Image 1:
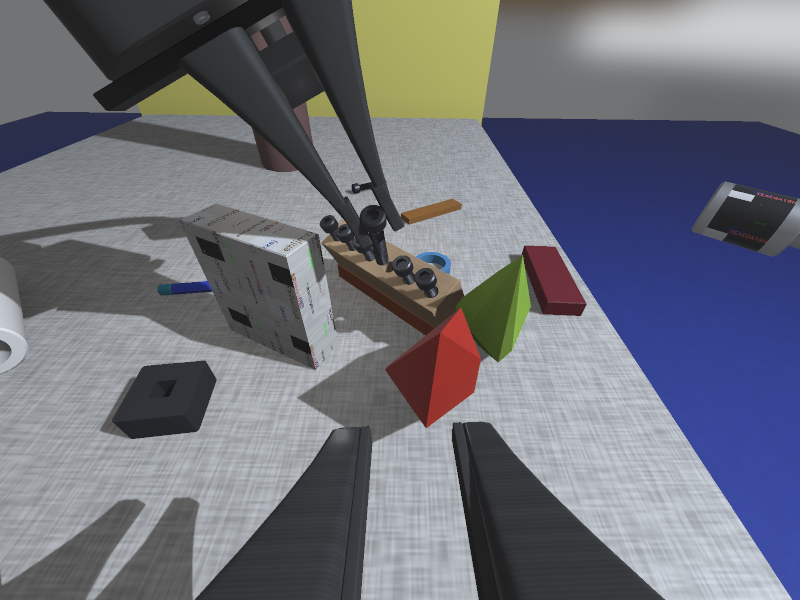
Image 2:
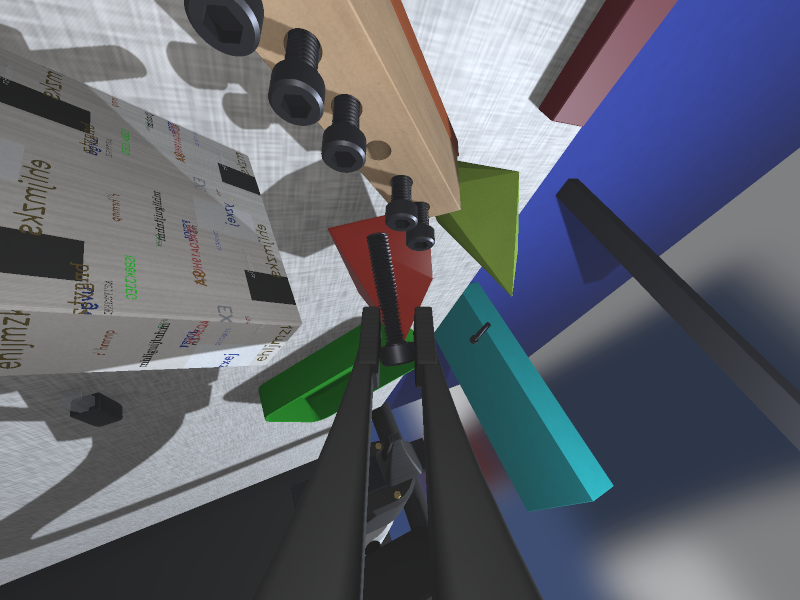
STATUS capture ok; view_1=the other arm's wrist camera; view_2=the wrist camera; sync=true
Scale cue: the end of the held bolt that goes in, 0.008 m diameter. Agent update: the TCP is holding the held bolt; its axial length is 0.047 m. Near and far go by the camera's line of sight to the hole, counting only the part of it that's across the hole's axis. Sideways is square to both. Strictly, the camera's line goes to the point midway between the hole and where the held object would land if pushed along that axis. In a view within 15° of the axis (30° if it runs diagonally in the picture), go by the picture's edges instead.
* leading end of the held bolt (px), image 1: (382, 260)
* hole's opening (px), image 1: (389, 266)
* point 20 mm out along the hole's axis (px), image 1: (378, 249)
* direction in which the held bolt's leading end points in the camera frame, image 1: [0.04, 0.35, 0.93]
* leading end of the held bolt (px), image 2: (376, 235)
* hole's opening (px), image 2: (377, 150)
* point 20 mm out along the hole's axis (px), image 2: (376, 200)
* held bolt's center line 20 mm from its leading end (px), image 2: (386, 289)
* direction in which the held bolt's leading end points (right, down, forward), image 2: [-0.18, -0.98, 0.06]
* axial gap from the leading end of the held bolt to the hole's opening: 25.3 mm
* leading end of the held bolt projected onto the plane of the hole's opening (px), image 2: (377, 177)
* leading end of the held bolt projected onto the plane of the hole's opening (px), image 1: (395, 281)

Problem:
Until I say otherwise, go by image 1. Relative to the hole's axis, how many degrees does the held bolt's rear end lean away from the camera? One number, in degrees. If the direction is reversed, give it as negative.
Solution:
-15

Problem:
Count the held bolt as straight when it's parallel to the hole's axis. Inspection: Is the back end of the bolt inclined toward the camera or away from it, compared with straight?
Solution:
The back end is inclined 15° toward the camera.

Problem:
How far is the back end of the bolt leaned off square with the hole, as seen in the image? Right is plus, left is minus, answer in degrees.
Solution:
9°

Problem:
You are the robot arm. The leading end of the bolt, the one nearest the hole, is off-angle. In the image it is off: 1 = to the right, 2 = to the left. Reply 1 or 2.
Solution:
2

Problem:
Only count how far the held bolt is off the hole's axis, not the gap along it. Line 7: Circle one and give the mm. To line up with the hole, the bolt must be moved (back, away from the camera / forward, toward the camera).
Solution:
Back, away from the camera, 13.7 mm
